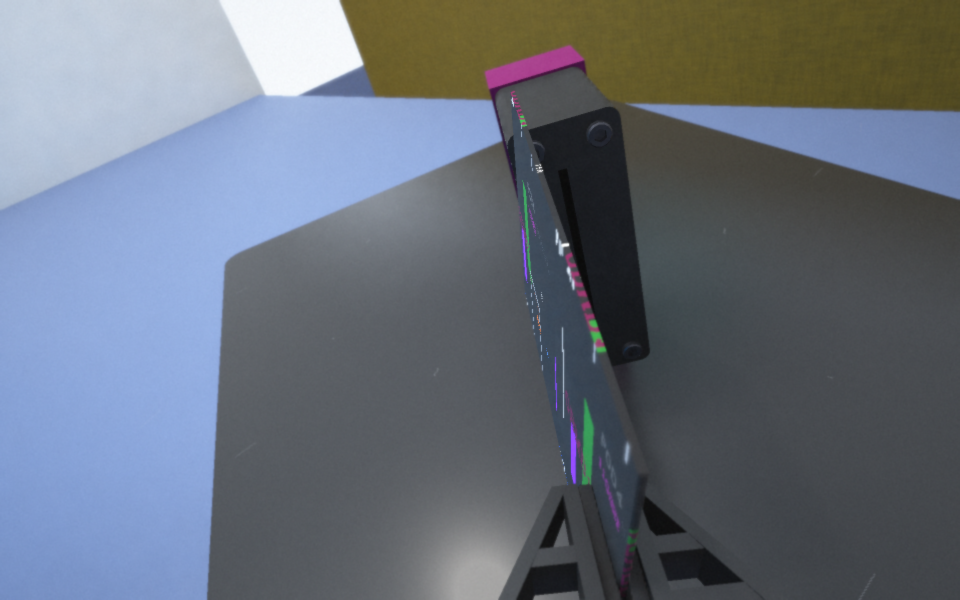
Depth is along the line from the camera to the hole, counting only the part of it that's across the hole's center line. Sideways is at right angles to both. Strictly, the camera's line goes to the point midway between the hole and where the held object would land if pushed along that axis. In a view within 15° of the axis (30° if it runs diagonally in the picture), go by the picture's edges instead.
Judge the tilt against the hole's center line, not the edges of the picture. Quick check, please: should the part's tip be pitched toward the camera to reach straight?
No
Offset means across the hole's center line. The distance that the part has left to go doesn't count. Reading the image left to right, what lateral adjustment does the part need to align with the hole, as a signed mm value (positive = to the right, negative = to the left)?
+9.8 mm
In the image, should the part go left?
No
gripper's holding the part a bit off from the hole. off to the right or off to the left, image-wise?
to the left
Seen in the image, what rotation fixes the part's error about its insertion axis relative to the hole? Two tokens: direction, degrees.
anticlockwise 9
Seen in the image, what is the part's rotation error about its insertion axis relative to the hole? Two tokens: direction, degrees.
clockwise 9
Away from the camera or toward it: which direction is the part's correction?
Away from the camera.
